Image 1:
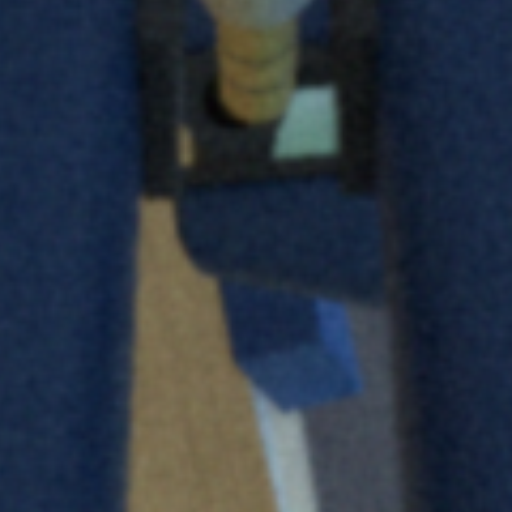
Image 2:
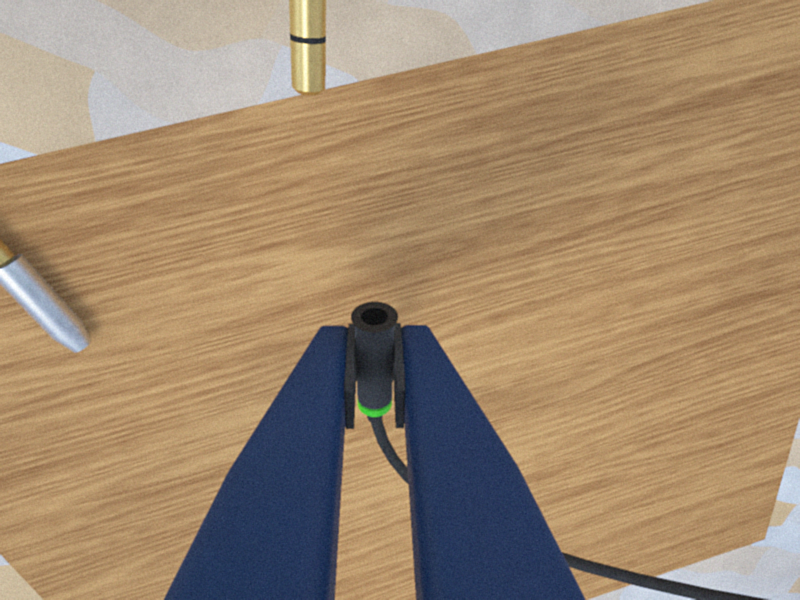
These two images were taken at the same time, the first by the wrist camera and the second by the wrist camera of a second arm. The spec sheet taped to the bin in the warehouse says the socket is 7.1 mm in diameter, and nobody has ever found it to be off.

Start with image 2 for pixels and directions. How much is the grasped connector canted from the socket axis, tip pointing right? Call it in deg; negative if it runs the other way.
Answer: -3.9
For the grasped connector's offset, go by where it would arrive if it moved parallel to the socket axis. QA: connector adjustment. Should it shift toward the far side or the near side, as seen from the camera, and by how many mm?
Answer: Far side, 1 mm
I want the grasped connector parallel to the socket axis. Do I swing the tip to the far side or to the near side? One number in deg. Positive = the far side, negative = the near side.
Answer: 0.5
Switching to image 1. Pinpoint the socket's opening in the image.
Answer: (233, 99)
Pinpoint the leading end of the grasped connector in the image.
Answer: (258, 88)
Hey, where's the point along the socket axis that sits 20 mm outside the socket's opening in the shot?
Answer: (233, 54)
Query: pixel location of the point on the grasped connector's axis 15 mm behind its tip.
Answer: (257, 32)
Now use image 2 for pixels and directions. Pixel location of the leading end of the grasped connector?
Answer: (308, 91)
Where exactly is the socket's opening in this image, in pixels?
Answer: (374, 316)
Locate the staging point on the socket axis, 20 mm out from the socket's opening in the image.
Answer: (374, 252)
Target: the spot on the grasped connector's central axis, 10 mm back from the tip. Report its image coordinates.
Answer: (308, 33)
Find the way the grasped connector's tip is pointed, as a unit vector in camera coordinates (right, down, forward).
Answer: [-0.10, 0.79, 0.61]
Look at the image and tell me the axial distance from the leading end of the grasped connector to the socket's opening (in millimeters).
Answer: 57
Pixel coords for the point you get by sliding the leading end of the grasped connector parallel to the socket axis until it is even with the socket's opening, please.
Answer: (326, 320)
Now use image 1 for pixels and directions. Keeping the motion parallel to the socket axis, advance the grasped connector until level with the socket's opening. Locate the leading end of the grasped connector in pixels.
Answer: (251, 210)
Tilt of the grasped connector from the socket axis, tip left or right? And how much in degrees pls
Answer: 1.0 degrees right
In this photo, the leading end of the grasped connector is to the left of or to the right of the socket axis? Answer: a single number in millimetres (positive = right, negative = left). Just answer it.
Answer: 2
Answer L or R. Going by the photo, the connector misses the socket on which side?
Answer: R
